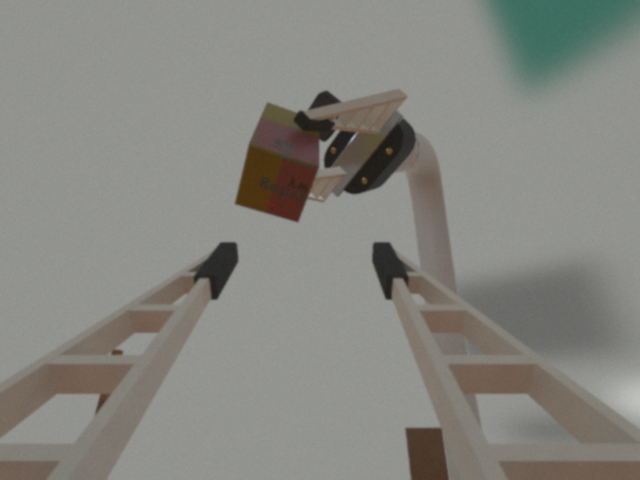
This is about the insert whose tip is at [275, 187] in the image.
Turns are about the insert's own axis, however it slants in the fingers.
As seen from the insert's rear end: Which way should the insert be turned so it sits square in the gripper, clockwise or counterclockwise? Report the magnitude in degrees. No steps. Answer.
14° counterclockwise

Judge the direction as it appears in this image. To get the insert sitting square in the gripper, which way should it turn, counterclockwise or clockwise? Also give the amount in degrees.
14° clockwise

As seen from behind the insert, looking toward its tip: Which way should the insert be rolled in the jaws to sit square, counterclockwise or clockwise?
counterclockwise
